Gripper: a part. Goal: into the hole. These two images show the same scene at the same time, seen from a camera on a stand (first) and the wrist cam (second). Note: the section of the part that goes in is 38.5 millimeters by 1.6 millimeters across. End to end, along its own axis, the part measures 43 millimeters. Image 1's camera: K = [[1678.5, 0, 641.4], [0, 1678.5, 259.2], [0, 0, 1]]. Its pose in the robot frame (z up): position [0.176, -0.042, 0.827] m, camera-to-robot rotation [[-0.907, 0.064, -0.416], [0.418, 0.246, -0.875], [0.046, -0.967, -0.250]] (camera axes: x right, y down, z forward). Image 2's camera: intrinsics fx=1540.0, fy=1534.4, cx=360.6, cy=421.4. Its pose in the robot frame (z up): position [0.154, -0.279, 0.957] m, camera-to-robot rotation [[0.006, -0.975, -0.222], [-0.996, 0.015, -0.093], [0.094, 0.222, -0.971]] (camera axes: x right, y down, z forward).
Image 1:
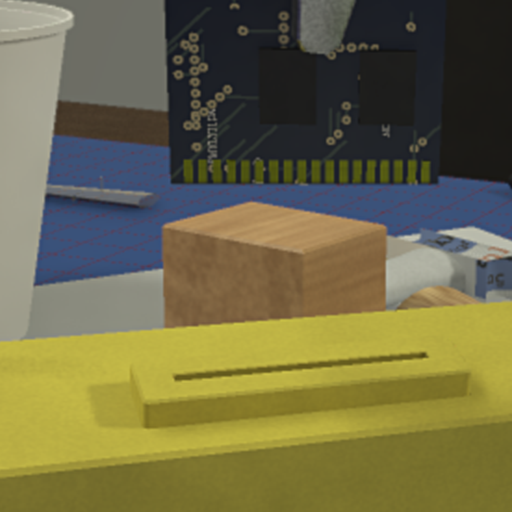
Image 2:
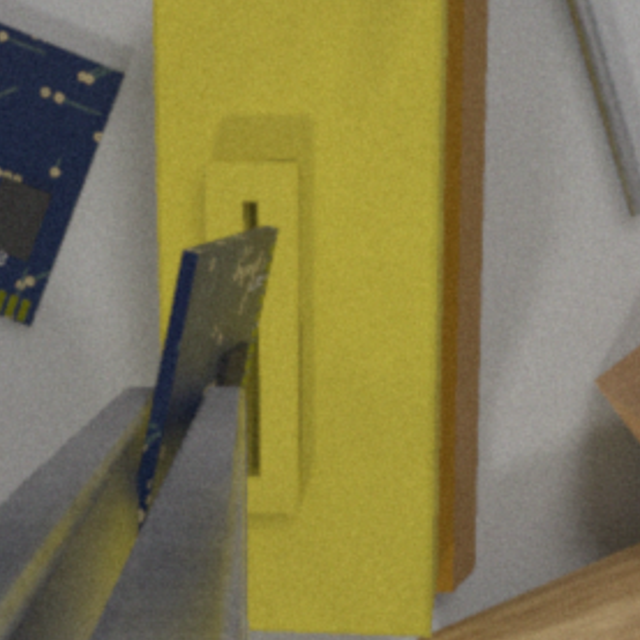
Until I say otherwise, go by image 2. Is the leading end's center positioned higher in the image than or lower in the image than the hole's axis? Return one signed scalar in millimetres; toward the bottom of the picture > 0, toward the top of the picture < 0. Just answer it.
-0.1
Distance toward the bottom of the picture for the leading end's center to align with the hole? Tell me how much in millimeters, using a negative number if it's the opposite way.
0.1
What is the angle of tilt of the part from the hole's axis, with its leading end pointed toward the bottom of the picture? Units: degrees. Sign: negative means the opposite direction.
2
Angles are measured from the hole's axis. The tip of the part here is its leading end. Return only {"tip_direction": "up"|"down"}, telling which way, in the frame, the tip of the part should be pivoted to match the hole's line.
{"tip_direction": "up"}
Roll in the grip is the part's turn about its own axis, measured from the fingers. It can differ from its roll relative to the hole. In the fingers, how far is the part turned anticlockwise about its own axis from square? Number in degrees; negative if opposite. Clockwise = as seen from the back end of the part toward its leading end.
-13
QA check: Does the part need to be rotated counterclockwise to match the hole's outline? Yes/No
Yes
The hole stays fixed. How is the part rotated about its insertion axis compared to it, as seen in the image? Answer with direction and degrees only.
clockwise 12 degrees
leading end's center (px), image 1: (306,183)
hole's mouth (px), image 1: (304,365)
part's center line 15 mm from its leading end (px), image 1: (307,87)
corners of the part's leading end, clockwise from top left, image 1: (171,180), (436,181), (437,185), (171,185)
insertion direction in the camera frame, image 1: [-0.12, 0.91, 0.40]
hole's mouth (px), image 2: (251,342)
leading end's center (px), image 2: (240,382)
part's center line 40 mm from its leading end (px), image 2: (158,446)
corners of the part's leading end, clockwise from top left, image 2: (266,225), (279,228), (215,533), (202,530)
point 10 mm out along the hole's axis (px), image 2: (240,355)
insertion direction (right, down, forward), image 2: [0.08, -0.22, 0.97]
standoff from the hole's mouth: 28.8 mm
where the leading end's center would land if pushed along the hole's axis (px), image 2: (273,342)
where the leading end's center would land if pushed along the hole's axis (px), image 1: (299,356)
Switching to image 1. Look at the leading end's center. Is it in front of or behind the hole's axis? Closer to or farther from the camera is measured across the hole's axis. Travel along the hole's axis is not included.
behind
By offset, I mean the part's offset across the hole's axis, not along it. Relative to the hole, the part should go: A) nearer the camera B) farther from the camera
A
